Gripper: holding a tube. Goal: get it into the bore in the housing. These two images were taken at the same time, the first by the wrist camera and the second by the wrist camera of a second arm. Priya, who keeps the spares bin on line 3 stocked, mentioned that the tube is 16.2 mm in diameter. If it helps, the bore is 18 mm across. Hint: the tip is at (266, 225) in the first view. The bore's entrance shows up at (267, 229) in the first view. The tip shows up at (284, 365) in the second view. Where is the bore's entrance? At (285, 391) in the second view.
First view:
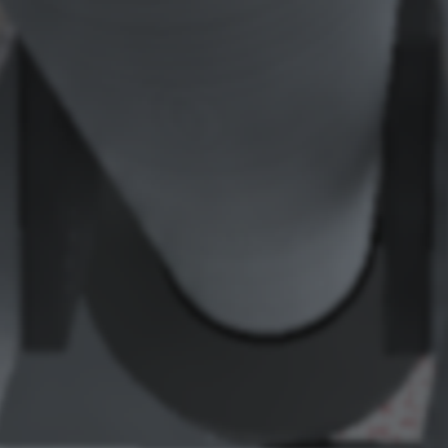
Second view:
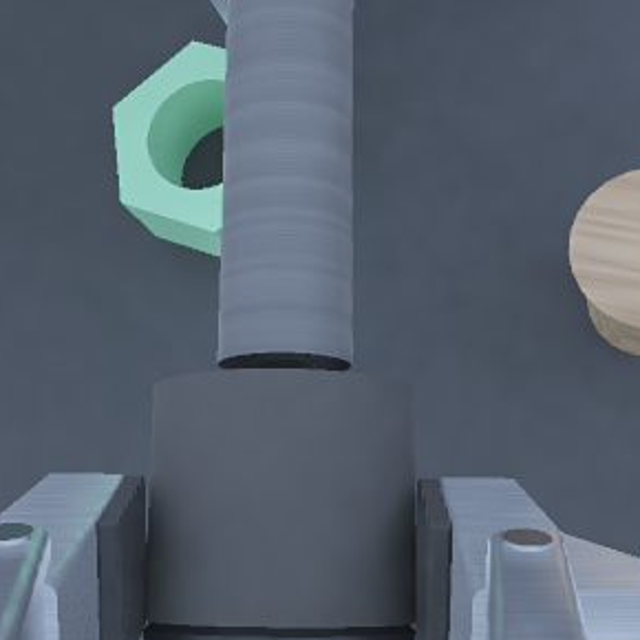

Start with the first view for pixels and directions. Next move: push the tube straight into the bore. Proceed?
Yes. It's lined up and straight, so guide it straight in.

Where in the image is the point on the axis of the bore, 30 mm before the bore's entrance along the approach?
(256, 172)

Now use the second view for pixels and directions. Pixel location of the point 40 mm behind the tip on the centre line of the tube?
(288, 61)

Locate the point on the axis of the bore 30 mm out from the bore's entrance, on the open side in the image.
(289, 157)

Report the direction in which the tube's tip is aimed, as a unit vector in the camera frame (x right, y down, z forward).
[0.00, 0.98, -0.22]

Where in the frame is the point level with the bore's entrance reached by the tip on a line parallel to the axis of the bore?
(284, 391)

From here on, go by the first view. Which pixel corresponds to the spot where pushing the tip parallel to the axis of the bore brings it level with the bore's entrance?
(267, 230)

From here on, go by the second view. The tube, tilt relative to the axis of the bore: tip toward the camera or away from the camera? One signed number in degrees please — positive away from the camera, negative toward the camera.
0
